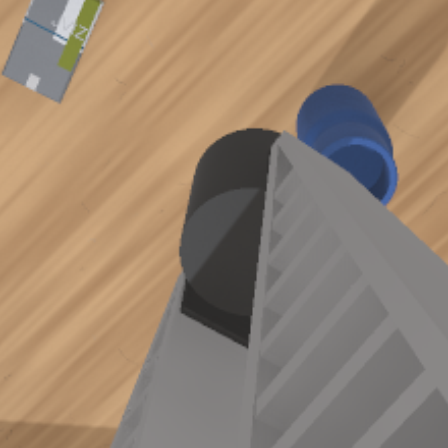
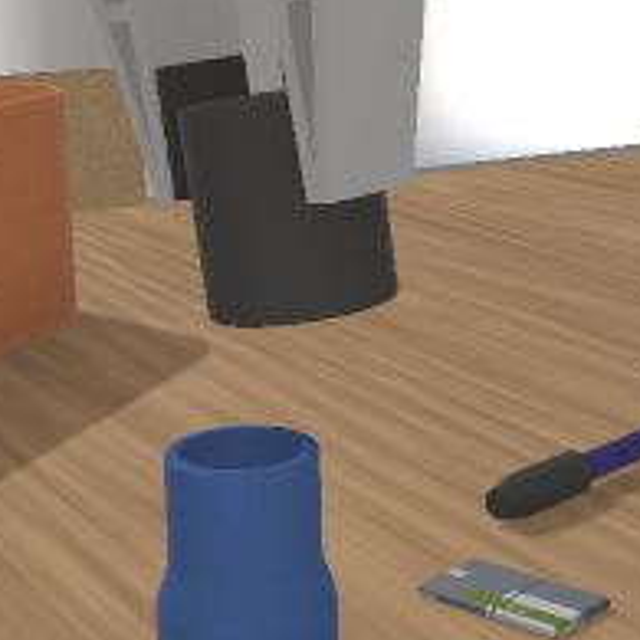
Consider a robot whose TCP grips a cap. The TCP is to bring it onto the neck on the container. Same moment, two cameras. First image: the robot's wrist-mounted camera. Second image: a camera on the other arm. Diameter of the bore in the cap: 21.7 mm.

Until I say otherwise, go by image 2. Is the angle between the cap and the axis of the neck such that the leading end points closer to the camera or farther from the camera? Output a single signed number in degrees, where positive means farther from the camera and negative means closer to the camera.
-3
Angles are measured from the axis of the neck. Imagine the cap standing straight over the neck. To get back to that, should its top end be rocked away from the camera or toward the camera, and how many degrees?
Toward the camera, 3 degrees.
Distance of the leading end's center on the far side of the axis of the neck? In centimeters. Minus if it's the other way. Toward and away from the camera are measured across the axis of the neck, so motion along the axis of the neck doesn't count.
2.06
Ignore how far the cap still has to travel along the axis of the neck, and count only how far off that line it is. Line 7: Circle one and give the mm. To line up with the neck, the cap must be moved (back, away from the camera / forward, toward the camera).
Forward, toward the camera, 20.6 mm
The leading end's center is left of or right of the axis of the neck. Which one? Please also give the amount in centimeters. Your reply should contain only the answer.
0.88 cm right
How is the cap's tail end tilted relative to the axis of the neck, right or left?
left
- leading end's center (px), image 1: [257, 187]
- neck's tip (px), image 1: [355, 179]
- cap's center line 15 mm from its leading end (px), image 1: [255, 219]
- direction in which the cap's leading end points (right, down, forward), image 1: [-0.07, -0.52, 0.85]
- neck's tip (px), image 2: [242, 448]
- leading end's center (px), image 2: [304, 304]
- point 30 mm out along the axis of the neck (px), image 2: [234, 217]
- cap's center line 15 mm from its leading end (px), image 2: [289, 198]
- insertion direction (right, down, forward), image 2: [0.01, 0.98, 0.19]
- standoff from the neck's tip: 1.36 cm
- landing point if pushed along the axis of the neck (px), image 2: [306, 398]
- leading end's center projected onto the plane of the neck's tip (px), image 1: [257, 169]
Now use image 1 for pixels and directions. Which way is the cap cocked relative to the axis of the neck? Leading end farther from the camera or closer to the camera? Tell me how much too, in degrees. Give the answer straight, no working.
7° closer
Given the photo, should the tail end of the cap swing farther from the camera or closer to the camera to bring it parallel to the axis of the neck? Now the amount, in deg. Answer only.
7° closer
